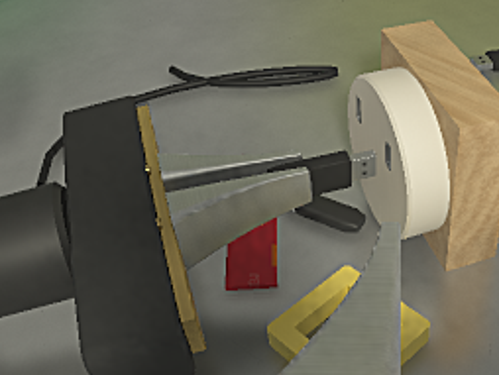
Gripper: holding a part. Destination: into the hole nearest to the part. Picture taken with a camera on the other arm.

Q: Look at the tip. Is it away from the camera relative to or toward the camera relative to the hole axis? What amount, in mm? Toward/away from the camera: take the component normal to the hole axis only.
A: Can't tell exactly from this view: probably between 10 mm toward and 3 mm away. A closer look or another angle would help.
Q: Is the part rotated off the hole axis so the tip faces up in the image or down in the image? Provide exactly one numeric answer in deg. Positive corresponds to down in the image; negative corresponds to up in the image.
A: 1
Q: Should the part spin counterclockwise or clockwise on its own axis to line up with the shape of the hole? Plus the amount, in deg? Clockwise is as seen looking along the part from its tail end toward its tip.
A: Unclear from this view: somewhere between 29° clockwise and 5° counterclockwise. I'd look again from closer, or from another side.
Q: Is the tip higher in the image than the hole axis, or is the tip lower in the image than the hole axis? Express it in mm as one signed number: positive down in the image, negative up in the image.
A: 2
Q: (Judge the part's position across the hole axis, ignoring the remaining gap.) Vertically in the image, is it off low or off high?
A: Low
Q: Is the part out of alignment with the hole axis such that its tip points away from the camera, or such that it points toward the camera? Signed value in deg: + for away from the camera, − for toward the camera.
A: -2
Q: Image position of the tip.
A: [375, 162]
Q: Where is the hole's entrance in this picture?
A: [388, 155]
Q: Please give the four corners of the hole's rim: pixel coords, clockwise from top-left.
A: [386, 141], [390, 148], [390, 169], [386, 163]
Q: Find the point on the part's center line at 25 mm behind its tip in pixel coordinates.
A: [320, 175]
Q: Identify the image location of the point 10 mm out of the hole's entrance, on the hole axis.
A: [367, 161]
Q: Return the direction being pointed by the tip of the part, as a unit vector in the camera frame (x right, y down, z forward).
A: [0.94, -0.22, 0.27]
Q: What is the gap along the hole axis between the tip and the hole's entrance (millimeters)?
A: 7 mm
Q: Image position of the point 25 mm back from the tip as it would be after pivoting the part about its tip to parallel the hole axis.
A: [321, 176]
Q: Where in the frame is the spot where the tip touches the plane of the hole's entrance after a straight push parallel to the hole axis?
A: [389, 159]
